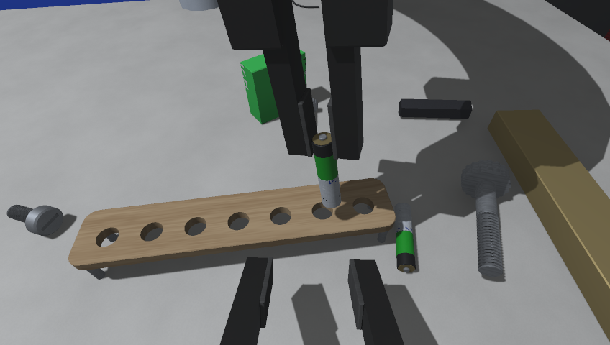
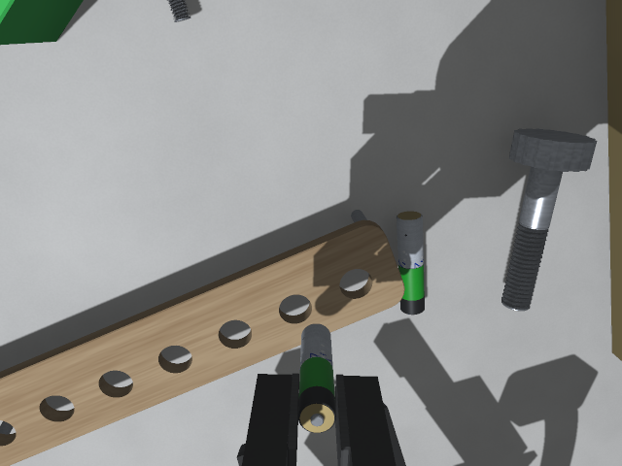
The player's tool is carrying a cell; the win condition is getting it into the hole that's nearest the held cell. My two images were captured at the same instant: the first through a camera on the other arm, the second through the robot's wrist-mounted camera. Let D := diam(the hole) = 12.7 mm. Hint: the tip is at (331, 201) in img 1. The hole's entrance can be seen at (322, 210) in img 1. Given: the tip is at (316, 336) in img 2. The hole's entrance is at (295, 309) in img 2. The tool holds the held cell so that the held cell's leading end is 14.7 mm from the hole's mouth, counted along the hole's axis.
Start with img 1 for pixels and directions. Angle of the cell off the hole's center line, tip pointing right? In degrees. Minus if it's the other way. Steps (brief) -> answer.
Tip at (331, 201)
30 mm back along its center line: (325, 161)
If it were straight, that would be at (333, 164)
The difference has a component of 7.3 px left
At about 2.07 px/mm, that's 7.3 / 2.07 = 3.5 mm
Its rear end leans asin(3.5 / 30) = 7° that way, so its tip points right
Final answer: +7

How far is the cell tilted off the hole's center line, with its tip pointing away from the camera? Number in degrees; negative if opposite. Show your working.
Tip at (331, 201)
30 mm back along its center line: (325, 161)
If it were straight, that would be at (333, 164)
The difference has a component of 3.3 px away from the camera
At about 1.5 px/mm, that's 3.3 / 1.5 = 2.2 mm
Its rear end leans asin(2.2 / 30) = 4° that way, so its tip points towards the camera
Final answer: -4

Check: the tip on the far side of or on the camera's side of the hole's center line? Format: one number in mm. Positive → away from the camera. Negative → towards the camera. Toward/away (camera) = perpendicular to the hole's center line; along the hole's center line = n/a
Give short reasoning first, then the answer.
Img 1: tip at (331, 201), hole at (322, 210)
Img 2: tip at (316, 336), hole at (295, 309)
Let g be the gap along the axis, d the offset away from img 1's camera, and s the offset to the right in img 1
s ≈ 5.2 mm
In img 1 it looks 5.0 mm out along the axis: 0.57 g + 0.82 d - 0.02 s = 5.0
In img 2 it looks 10.7 mm out along the axis: 0.51 g - 0.86 d - 0.04 s = 10.7
Solving: g = 14.7 mm, d = -4.0 mm
Final answer: -4.0

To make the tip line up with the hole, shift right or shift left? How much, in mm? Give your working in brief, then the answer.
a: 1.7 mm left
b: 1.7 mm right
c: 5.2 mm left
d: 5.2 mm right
Tip at (331, 201), hole at (322, 210)
Gap along the axis ≈ 14.7 mm
Pushed straight in, it lands at (331, 216)
Its miss has a component of 8.9 px right
Scale that way ≈ 1.7 px/mm
Offset = 8.9 / 1.7 = 5.2 mm
Final answer: c
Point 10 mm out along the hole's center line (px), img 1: (322, 200)
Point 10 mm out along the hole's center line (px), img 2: (298, 323)
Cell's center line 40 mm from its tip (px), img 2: (317, 409)
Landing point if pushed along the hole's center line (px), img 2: (310, 314)

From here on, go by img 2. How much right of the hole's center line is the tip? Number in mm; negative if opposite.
+5.3

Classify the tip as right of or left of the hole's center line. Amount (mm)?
Right, 5.3 mm
